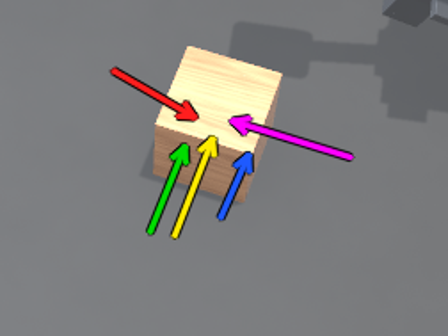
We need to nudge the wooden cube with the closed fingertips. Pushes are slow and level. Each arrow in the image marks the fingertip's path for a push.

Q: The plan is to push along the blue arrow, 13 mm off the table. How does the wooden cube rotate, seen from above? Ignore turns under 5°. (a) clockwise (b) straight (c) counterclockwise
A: c
